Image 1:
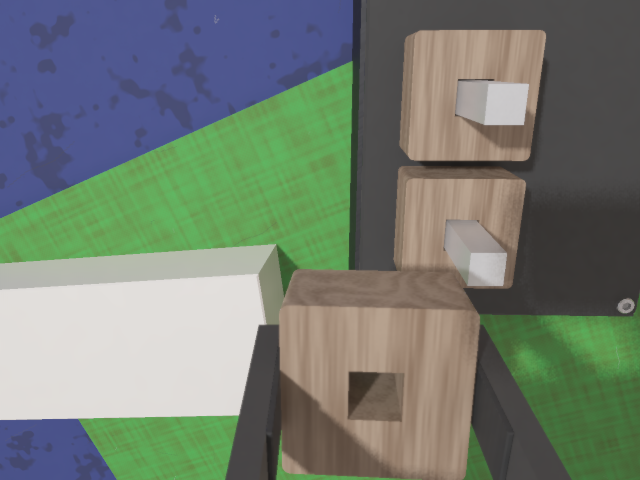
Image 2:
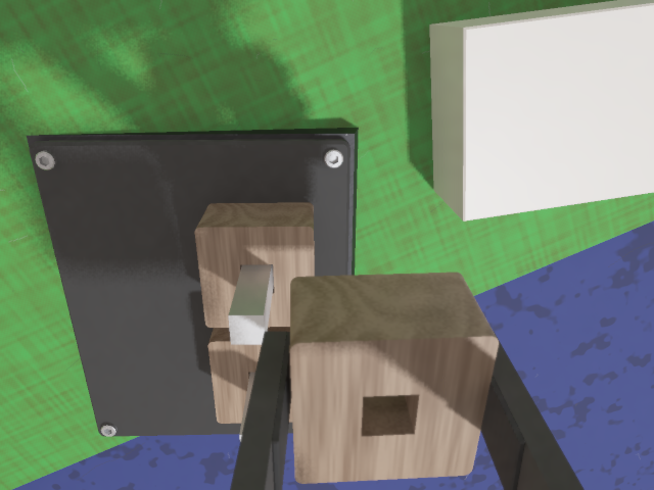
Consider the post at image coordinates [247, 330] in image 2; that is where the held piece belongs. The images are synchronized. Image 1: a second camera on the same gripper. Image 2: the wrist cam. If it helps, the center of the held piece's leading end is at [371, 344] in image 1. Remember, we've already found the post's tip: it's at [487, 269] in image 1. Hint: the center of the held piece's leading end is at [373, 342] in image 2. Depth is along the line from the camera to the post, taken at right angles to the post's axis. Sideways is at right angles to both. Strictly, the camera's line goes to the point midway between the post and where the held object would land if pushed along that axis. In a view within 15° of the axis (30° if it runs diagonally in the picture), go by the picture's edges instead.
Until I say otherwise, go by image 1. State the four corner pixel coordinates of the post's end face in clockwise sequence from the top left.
[470, 252], [507, 253], [502, 286], [467, 285]
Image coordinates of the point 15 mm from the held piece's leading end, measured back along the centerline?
[374, 379]
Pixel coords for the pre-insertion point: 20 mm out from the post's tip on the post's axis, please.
[513, 303]
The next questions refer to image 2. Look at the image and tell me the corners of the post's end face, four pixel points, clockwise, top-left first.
[228, 315], [263, 315], [265, 344], [230, 344]
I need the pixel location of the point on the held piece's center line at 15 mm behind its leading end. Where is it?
[384, 391]
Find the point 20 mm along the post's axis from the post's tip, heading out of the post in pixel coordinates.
[236, 379]
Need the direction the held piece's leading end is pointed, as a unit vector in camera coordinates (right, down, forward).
[-0.06, -0.48, 0.88]
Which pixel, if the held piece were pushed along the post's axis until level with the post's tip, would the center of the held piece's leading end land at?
[364, 294]
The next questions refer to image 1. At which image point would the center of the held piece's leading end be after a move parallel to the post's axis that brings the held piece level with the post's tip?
[365, 304]
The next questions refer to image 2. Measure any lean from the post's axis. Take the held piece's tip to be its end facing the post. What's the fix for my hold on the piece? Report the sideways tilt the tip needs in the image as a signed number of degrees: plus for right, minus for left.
2°
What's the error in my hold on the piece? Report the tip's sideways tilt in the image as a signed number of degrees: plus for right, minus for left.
-2°
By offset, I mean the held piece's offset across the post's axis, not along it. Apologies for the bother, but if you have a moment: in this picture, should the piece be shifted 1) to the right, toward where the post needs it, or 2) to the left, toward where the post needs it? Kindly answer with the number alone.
2
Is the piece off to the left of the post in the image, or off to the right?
It's off to the right.
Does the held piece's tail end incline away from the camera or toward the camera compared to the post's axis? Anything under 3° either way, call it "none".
away
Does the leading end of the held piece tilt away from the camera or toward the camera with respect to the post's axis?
toward
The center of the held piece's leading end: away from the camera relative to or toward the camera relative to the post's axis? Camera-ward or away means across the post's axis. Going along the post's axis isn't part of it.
toward
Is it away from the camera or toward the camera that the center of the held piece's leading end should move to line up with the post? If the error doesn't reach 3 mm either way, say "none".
away
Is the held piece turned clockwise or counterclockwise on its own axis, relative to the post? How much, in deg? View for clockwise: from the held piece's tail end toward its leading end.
0°
